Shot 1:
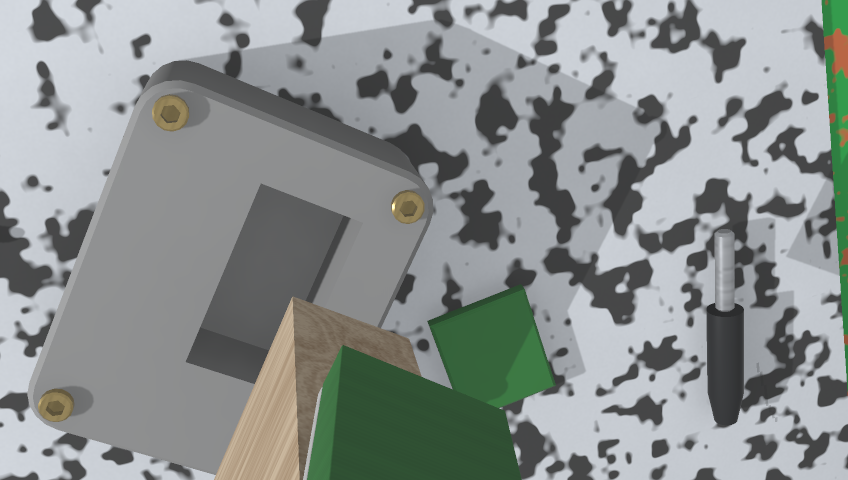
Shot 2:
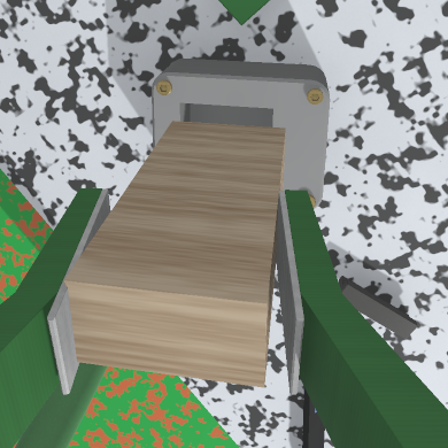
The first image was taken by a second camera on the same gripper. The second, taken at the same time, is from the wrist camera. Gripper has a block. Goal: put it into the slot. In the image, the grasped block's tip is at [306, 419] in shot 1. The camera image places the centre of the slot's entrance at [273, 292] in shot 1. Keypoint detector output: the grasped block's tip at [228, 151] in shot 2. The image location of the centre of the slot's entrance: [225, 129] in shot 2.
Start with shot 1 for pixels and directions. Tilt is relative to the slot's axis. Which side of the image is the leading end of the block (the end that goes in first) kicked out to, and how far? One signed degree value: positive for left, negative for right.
-2°
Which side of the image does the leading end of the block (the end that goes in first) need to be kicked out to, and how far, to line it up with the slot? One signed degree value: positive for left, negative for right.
2°
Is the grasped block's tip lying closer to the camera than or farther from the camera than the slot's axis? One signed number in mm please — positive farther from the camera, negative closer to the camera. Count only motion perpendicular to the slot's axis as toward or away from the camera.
+7.7
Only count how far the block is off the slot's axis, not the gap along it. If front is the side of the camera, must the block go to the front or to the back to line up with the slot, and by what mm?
To the front, 7.7 mm.
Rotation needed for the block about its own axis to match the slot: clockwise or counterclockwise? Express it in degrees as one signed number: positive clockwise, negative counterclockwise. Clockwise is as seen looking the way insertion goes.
0
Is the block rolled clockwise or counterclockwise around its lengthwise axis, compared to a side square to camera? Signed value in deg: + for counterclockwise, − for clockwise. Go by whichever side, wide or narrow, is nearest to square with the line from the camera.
-25
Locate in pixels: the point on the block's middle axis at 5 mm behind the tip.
[307, 436]
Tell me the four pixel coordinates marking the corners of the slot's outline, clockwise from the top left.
[260, 183], [363, 222], [285, 394], [185, 362]
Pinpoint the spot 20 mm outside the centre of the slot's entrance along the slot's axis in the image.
[278, 341]
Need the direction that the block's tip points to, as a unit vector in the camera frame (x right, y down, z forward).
[-0.14, -0.29, 0.95]
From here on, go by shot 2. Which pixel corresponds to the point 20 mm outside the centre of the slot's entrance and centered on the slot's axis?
[216, 152]
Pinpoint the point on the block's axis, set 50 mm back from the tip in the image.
[187, 269]
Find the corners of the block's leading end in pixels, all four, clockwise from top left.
[172, 120], [285, 128], [283, 182], [174, 173]
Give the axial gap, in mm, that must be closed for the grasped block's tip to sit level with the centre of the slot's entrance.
31.5 mm
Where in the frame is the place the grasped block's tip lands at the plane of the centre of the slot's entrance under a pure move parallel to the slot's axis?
[240, 115]
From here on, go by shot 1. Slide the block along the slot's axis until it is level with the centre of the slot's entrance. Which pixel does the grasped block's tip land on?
[293, 331]
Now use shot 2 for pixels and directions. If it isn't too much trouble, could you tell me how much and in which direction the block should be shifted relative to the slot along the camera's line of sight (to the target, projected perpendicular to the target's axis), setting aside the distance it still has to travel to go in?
7.5 mm away from the camera
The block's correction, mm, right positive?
-3.4 mm
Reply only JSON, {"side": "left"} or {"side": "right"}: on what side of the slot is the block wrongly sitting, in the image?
{"side": "right"}
